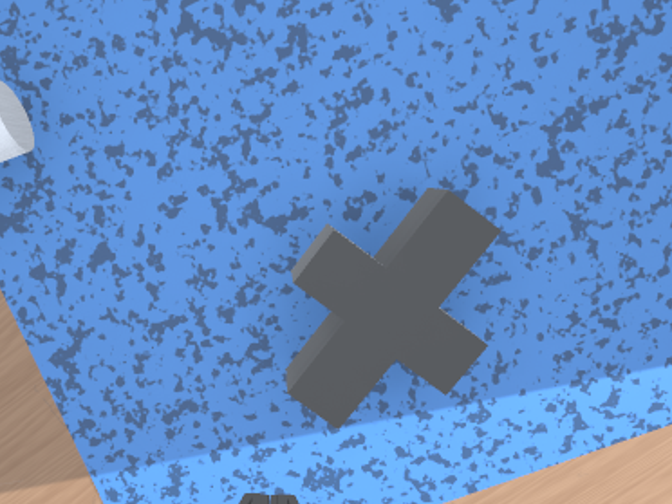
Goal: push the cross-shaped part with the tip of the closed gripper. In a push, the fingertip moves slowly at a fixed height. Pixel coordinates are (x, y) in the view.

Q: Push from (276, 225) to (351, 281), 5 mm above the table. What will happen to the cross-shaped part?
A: It slides along with almost no turn.
